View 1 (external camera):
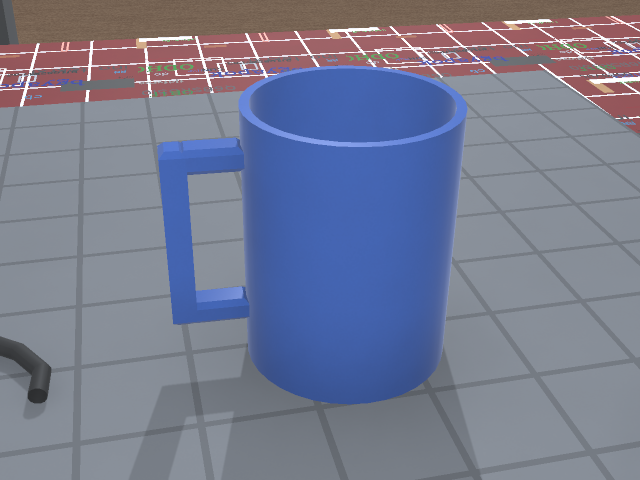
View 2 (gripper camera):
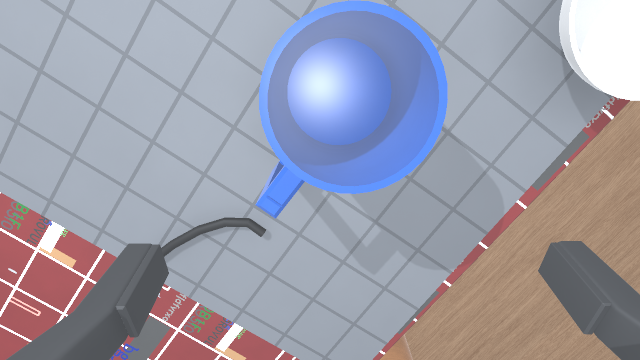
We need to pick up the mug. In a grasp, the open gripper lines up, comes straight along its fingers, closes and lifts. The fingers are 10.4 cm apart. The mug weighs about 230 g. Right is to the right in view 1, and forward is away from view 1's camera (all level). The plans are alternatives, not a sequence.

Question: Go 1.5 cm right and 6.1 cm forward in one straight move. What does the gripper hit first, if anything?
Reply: Nothing

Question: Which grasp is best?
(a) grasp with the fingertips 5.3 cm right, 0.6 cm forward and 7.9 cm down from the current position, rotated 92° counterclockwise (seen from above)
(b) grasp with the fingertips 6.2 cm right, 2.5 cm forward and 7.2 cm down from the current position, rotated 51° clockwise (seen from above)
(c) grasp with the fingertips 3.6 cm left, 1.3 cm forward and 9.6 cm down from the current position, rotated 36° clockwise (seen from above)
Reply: (c)

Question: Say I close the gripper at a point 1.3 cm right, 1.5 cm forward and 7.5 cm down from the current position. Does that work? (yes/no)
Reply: yes

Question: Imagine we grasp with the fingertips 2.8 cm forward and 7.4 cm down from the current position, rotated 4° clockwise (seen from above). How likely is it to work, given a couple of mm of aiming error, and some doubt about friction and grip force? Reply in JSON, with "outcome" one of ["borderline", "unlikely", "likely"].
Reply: {"outcome": "unlikely"}

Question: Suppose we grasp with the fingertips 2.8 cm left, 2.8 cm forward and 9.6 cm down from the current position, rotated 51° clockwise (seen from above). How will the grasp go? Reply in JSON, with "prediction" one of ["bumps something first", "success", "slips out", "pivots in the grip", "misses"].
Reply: {"prediction": "success"}

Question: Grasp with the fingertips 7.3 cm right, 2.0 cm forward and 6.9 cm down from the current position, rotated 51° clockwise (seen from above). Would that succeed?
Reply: No

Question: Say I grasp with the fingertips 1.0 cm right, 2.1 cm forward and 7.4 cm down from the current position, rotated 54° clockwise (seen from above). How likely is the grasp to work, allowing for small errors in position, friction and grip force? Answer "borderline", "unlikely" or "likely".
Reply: likely

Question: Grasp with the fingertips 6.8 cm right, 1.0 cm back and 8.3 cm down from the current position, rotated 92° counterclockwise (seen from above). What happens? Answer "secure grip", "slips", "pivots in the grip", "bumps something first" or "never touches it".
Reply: never touches it

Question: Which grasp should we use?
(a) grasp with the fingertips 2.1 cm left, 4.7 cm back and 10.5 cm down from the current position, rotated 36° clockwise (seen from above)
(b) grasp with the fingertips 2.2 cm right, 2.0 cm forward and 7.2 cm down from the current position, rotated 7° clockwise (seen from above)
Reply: (b)

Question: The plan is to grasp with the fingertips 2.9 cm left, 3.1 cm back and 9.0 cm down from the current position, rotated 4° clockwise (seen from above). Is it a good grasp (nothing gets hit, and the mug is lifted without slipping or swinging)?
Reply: No.

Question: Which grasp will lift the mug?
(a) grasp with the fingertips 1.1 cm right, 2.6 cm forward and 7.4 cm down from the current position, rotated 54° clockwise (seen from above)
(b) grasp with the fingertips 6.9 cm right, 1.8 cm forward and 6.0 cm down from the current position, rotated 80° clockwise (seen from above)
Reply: (a)
